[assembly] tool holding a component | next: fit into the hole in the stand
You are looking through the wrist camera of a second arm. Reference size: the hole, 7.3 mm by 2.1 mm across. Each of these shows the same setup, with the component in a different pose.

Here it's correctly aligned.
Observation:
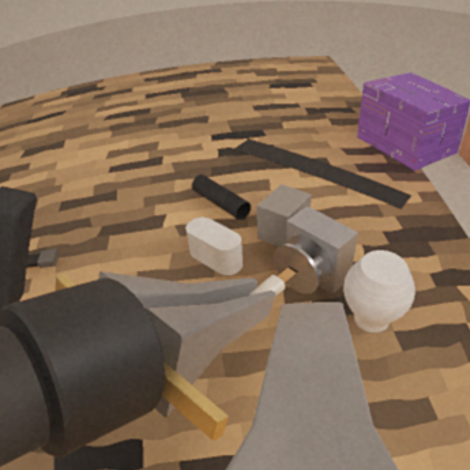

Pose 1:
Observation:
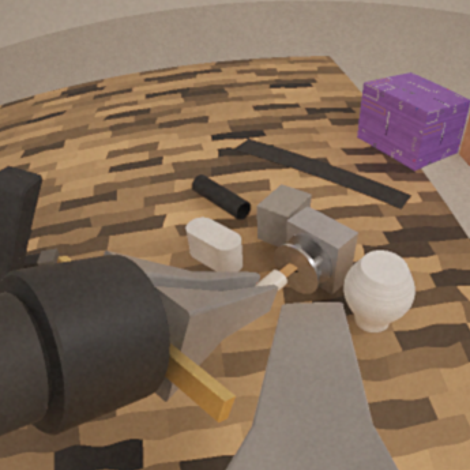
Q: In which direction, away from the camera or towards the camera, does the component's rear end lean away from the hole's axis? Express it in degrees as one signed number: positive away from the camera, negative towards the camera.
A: 0
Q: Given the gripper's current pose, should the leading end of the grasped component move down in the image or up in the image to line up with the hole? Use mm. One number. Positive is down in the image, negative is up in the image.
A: 1.7
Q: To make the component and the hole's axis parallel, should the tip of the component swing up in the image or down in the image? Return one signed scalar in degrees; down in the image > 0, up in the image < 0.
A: 0
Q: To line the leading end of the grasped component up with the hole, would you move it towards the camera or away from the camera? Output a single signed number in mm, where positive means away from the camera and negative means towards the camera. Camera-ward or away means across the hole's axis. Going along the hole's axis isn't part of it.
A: 2.9

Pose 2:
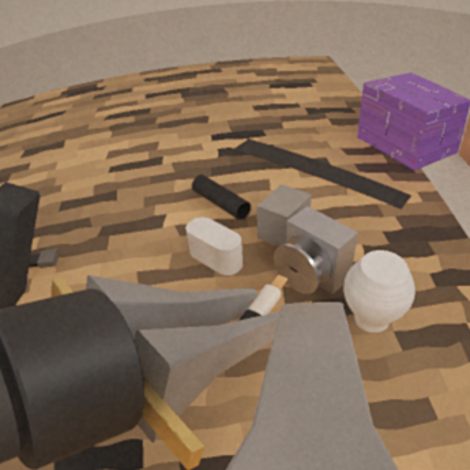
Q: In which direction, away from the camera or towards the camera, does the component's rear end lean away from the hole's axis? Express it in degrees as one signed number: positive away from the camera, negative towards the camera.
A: -8
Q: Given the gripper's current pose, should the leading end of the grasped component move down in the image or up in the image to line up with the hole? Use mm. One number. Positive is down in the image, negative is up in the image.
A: 0.3
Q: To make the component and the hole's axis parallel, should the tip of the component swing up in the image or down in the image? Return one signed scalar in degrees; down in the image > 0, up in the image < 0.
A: 11
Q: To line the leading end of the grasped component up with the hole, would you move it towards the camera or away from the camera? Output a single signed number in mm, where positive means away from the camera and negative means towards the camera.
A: 3.4

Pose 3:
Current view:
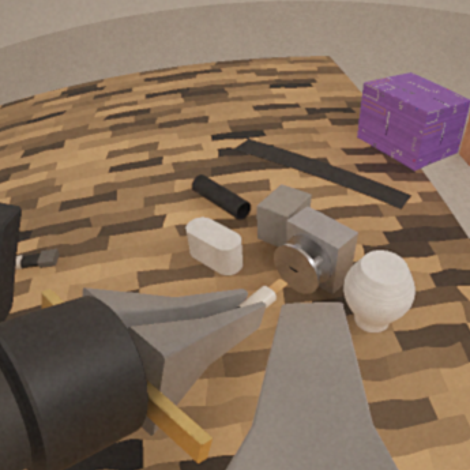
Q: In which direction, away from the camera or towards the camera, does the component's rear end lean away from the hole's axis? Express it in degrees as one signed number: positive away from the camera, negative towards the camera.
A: -1
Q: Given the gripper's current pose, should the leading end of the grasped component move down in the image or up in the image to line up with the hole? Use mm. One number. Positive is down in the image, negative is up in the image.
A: -1.9
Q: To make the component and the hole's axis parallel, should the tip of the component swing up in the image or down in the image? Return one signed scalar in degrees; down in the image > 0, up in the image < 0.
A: -1
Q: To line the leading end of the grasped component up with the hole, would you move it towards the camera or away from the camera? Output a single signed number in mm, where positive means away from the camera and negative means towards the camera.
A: 1.3

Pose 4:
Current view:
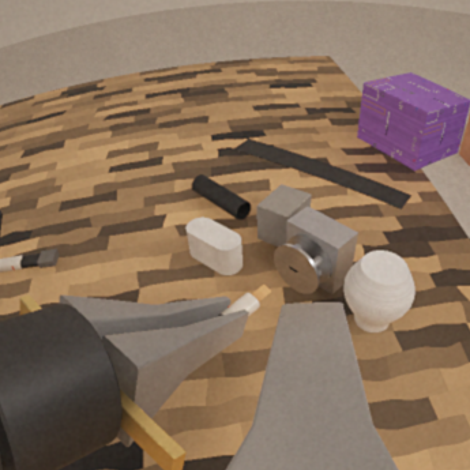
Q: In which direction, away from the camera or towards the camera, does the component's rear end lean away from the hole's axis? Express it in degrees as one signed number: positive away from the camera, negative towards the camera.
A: 0
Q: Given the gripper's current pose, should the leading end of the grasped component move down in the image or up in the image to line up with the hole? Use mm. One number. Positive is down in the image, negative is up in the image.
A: 1.1
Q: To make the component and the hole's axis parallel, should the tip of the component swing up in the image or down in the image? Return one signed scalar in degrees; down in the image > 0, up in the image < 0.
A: 0
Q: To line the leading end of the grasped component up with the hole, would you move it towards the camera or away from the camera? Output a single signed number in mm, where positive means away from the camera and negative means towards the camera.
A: 1.8

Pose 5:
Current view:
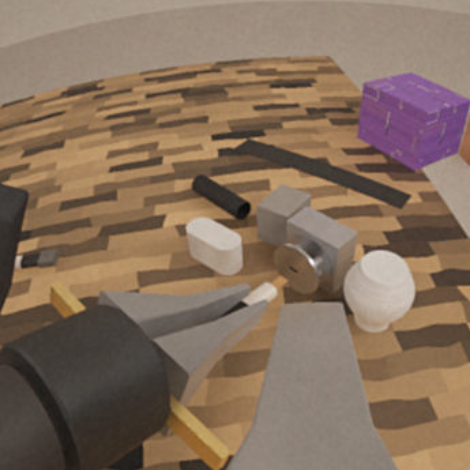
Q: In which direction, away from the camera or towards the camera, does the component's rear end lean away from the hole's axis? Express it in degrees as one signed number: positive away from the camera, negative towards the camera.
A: -3
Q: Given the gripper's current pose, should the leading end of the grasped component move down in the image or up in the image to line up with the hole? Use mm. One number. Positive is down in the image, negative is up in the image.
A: -0.8
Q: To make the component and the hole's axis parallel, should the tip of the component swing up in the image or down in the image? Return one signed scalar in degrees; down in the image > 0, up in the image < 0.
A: -2
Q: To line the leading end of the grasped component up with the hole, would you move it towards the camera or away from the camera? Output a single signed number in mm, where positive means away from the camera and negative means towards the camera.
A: -6.1
